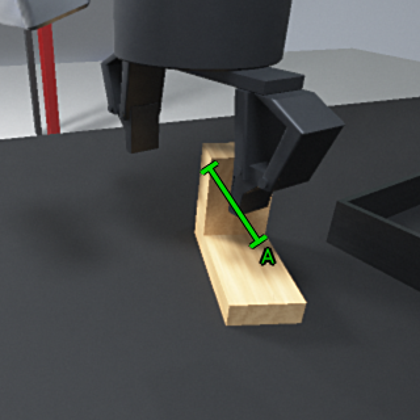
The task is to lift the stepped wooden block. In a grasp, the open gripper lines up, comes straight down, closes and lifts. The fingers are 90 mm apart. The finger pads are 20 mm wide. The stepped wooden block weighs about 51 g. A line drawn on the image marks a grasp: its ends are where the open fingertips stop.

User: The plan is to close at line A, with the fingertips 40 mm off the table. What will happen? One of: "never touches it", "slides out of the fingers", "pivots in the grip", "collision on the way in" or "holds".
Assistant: holds
